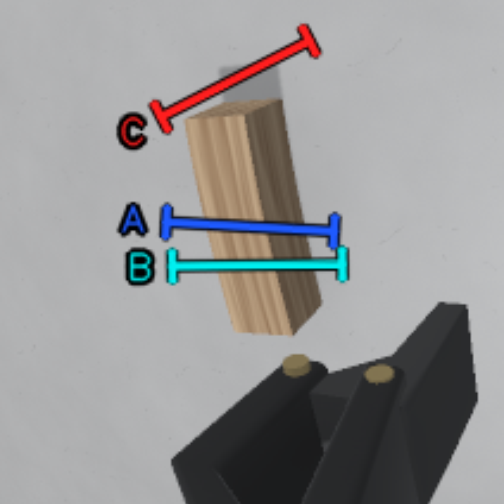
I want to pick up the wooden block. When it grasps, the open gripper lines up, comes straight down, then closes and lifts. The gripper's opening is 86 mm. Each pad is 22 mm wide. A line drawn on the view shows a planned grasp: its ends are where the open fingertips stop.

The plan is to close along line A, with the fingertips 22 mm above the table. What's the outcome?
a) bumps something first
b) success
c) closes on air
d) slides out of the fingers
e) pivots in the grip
b
